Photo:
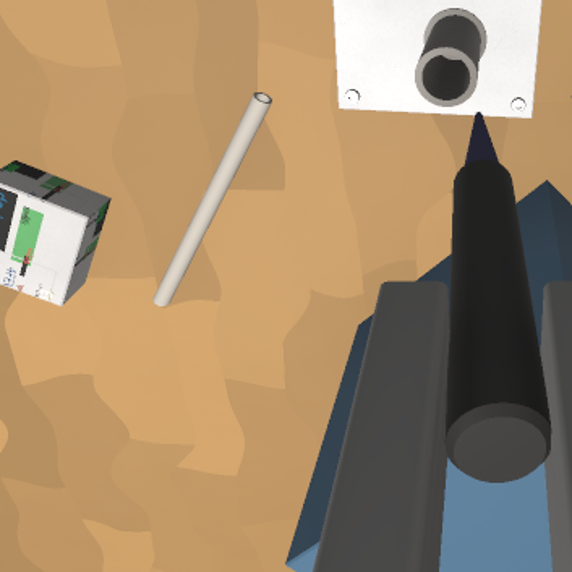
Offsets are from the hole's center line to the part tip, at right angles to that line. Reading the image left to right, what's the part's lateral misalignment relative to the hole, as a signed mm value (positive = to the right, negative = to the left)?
+10.6 mm
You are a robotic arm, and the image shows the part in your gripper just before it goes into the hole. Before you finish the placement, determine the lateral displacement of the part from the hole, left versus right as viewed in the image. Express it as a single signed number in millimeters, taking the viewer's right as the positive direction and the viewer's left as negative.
+10.6 mm
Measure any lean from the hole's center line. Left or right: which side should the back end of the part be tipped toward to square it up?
Left
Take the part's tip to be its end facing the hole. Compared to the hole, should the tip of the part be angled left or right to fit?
Right.
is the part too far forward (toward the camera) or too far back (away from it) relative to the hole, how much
too far back, 7.7 mm
